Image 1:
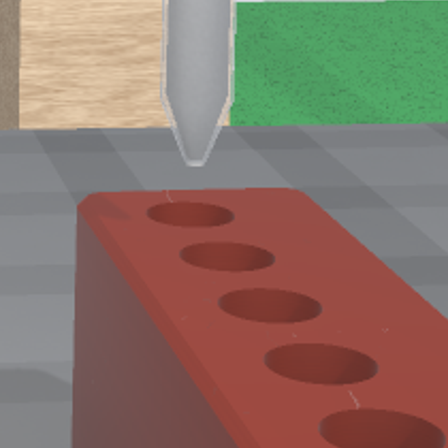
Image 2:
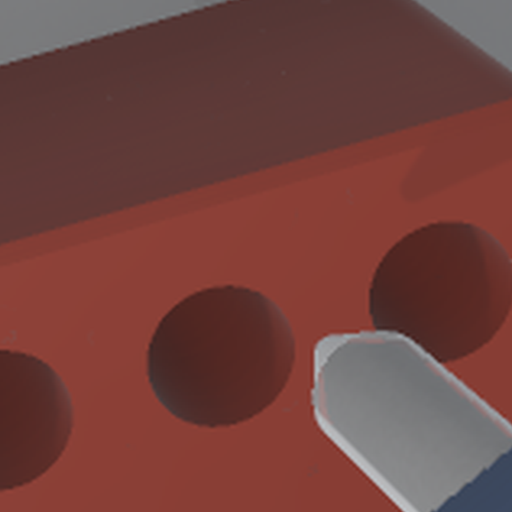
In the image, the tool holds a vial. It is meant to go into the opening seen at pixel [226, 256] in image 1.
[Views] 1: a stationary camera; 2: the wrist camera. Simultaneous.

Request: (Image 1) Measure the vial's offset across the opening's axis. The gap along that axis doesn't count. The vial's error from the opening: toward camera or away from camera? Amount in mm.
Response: Away from camera, 5.8 mm.

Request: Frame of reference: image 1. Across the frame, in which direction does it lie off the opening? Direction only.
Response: left

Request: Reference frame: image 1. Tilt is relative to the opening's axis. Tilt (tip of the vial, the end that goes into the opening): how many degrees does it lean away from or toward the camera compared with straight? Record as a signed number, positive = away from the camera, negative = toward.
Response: -5°
